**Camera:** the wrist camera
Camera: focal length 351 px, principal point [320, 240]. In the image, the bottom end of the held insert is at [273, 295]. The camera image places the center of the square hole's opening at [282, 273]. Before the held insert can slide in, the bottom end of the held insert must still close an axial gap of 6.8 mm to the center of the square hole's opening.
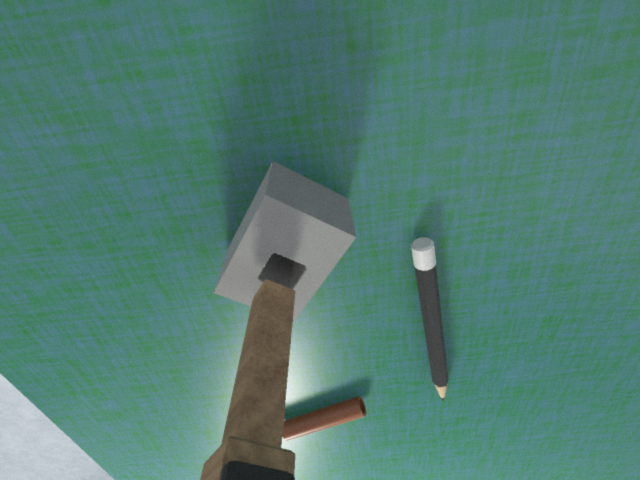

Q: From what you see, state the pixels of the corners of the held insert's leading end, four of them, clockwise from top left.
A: [265, 278], [296, 290], [281, 310], [251, 299]

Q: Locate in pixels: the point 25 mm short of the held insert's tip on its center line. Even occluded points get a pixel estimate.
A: [265, 350]

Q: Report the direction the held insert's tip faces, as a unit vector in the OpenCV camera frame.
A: [0.01, -0.61, 0.79]

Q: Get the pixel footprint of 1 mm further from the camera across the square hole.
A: 1.9

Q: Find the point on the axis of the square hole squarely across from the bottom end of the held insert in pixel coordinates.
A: [281, 284]

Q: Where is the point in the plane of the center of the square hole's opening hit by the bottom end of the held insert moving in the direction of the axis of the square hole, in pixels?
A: [275, 283]

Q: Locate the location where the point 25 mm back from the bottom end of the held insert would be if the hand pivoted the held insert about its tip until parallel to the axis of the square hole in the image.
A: [267, 347]

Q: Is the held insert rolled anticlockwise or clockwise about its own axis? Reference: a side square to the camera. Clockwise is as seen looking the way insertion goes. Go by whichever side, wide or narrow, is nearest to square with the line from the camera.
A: Clockwise

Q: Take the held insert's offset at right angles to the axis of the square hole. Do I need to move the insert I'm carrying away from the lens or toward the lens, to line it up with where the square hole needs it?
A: I need to move it toward the lens.

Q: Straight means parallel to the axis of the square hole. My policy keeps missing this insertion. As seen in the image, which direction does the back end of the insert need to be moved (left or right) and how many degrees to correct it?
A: Right, 1.6 degrees

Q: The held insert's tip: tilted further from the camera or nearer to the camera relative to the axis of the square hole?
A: Nearer
